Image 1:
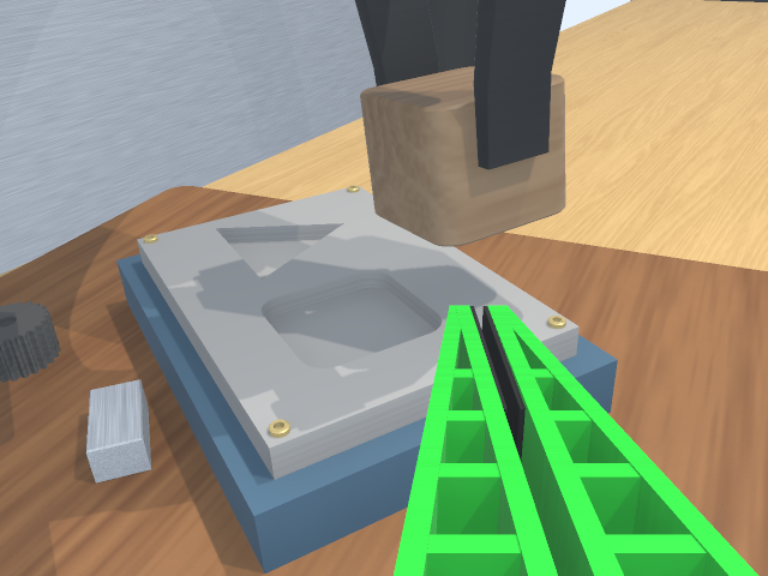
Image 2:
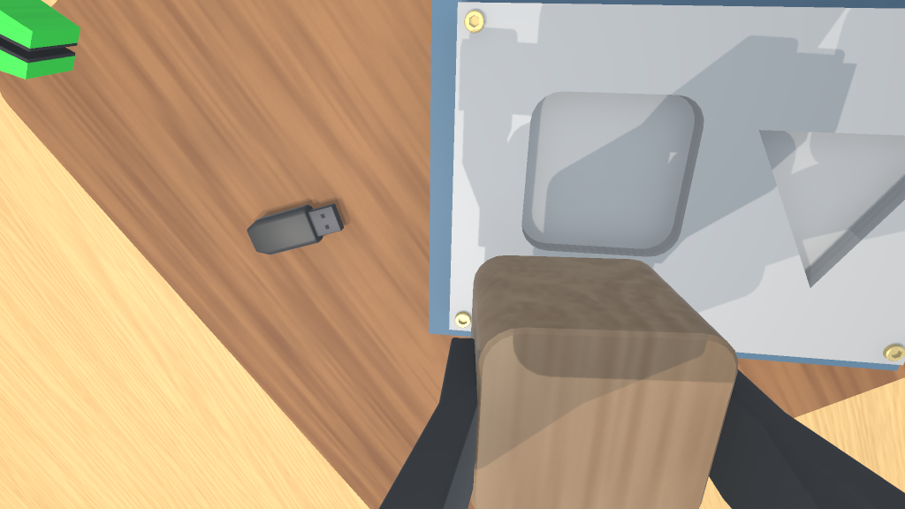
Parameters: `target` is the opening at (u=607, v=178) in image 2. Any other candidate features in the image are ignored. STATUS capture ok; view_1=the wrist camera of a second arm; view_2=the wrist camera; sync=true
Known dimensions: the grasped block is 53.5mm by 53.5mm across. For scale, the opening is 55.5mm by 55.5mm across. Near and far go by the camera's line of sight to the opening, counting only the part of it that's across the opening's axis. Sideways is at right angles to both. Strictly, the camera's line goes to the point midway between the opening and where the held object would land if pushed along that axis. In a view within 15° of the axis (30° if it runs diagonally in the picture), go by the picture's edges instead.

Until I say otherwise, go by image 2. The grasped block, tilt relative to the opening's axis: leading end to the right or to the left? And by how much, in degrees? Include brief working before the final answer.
Leading end at [558, 337]
30 mm back along its center line: [581, 400]
If it were straight, that would be at [570, 402]
The difference has a component of 11.3 px to the right
At about 4.07 px/mm, that's 11.3 / 4.07 = 2.8 mm
Its back end leans asin(2.8 / 30) = 5° that way, so its leading end points to the left
Answer: 5° left
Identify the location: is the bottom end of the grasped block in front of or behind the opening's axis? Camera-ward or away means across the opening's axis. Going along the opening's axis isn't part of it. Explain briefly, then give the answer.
Image 2: leading end at [558, 337], opening at [607, 178]
Image 1: leading end at [467, 210], opening at [349, 314]
Let g be the gap along the axis, d the offset away from image 2's camera, and s the offset to the right in image 2
s ≈ -33.4 mm
In image 2 it looks 27.2 mm out along the axis: 0.29 g + 0.9 d + 0.32 s = 27.2
In image 1 it looks 33.4 mm out along the axis: 0.86 g + 0.41 d + 0.32 s = 33.4
Solving: g = 36.9 mm, d = 30.2 mm
Answer: behind
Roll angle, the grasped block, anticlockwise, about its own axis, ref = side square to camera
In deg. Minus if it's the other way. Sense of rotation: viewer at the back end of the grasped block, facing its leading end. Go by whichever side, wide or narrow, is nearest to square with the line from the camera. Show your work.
Across its leading end, its midline runs from [473, 335] to [642, 340]
Square to the camera, that would run from [479, 364] to [641, 309]
So it's rolled about 24° clockwise
Answer: -24
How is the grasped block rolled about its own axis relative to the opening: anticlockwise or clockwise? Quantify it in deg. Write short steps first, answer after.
Across its leading end, its midline runs from [473, 335] to [642, 340]
Matched to the opening, that would run from [473, 335] to [642, 340]
So it's rolled about 0°
Answer: 0°
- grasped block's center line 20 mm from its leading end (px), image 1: [463, 155]
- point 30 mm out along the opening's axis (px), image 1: [343, 241]
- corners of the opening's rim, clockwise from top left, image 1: [253, 303], [378, 266], [452, 325], [312, 375]
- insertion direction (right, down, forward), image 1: [0.05, 0.87, 0.49]
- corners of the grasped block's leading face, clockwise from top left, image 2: [477, 256], [657, 261], [629, 410], [470, 404]
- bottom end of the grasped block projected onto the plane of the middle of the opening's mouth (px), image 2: [548, 286]
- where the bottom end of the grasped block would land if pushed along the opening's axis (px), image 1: [466, 300]
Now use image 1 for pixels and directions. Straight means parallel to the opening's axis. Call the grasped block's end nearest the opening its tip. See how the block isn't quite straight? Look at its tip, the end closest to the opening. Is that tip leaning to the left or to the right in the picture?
Right
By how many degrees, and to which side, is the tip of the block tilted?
4° to the right
